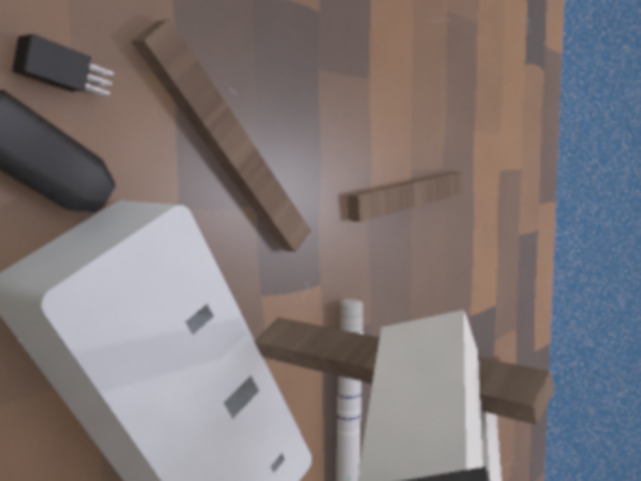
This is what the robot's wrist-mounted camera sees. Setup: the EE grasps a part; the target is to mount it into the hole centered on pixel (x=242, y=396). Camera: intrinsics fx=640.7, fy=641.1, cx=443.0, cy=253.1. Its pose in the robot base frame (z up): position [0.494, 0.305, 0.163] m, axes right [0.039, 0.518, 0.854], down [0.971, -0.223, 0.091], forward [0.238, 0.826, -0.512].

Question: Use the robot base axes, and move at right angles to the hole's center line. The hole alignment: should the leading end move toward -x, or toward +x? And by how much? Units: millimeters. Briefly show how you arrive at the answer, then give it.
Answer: Move toward the bottom of the picture ≈ 17.8 mm, along [0.85, -0.53, 0.00]
Move away from the viewer ≈ 4.2 mm, along [0.53, 0.85, 0.00]
x: 17.8 × 0.85 + 4.2 × 0.53 = 17.4 mm
Answer: +x, 17.4 mm
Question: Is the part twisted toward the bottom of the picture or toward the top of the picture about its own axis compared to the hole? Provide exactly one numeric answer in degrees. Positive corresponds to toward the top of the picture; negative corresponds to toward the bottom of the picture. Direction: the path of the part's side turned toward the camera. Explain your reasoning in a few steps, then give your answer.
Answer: Across its leading end, its midline runs from (256, 349) to (281, 324)
Matched to the hole, that would run from (256, 349) to (281, 324)
So it's rolled about 0°
Answer: 0
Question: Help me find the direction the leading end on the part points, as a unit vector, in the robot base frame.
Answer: [0.00, 0.00, -1.00]
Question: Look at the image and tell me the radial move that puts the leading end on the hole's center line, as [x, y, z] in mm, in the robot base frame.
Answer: [17.3, -5.9, 0.0]
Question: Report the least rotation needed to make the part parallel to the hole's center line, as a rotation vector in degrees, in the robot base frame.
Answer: [0, 0, 0]
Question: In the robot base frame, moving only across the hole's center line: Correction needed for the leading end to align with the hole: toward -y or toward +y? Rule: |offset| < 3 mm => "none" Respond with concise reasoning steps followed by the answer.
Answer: Move toward the bottom of the picture ≈ 17.8 mm, along [0.85, -0.53, 0.00]
Move away from the viewer ≈ 4.2 mm, along [0.53, 0.85, 0.00]
y: 17.8 × -0.53 + 4.2 × 0.85 = -5.9 mm
Answer: -y
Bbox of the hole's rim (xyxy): [223, 374, 259, 419]
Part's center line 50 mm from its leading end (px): (418, 369)
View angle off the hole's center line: 45°
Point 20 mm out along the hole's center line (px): (293, 412)
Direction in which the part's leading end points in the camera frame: [-0.86, -0.09, 0.51]
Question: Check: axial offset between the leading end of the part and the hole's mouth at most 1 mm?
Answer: No
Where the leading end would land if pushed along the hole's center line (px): (251, 332)
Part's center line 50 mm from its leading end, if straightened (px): (418, 369)
